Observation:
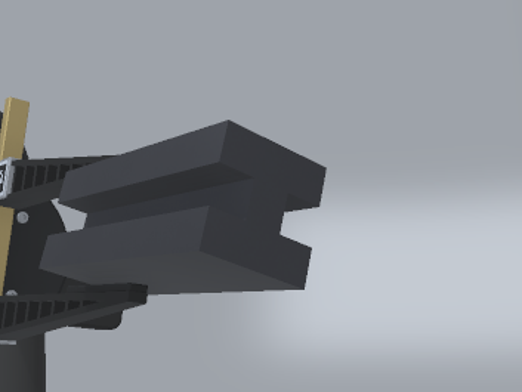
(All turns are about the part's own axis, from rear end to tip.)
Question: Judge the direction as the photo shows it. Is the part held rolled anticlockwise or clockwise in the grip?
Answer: clockwise
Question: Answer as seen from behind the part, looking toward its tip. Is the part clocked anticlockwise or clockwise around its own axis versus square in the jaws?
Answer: anticlockwise
